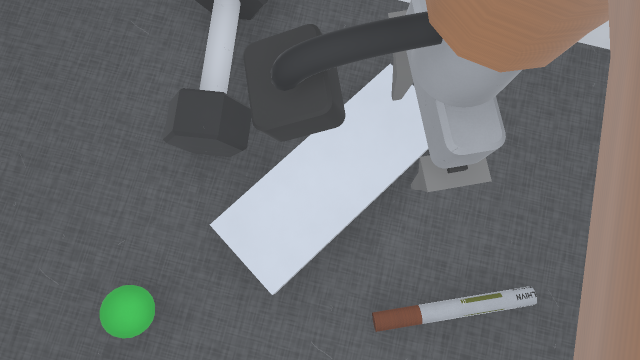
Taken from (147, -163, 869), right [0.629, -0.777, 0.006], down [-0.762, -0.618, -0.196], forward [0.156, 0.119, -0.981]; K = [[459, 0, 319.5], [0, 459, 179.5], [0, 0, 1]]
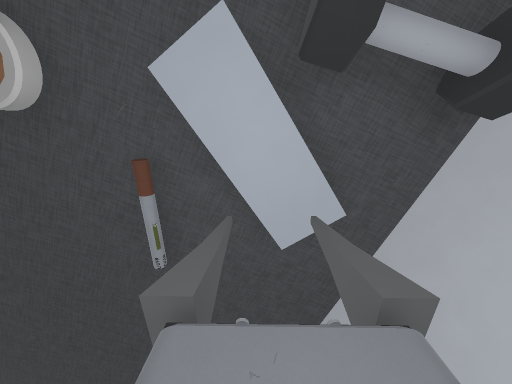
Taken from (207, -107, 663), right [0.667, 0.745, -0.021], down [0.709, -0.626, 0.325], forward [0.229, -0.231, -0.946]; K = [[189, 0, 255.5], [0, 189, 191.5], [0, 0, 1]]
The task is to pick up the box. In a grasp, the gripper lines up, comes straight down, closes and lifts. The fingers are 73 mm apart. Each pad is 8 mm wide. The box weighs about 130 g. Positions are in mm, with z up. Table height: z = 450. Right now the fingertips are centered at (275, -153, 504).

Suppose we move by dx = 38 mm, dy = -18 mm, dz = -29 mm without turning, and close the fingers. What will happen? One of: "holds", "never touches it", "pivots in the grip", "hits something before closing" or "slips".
slips

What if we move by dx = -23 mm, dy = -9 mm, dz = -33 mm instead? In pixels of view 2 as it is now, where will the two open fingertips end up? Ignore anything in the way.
(215, 196) and (283, 195)

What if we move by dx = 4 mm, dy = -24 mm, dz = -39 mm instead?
(224, 218) and (287, 218)
